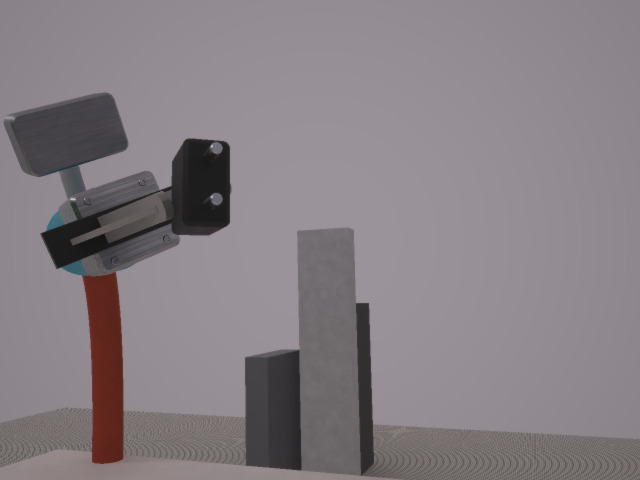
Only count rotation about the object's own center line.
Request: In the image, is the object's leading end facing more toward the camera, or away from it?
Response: Toward

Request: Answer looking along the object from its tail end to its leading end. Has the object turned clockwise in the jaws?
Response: No
